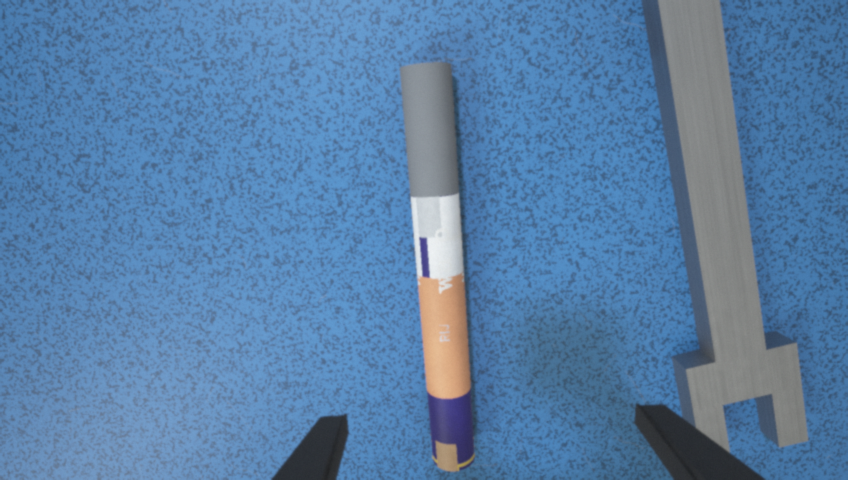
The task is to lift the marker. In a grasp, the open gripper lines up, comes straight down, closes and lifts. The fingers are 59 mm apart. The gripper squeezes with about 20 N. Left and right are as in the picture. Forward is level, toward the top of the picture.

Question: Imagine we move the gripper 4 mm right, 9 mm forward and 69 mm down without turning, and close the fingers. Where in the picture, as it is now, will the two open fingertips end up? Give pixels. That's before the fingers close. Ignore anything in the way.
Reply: (391, 279) and (562, 272)

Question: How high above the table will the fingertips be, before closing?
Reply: 8 mm

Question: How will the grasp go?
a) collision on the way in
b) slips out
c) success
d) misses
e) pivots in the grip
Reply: c

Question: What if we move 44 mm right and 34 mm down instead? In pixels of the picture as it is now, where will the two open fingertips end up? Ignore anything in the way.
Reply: (527, 350) and (743, 342)

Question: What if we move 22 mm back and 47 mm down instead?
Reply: (375, 394) and (564, 387)
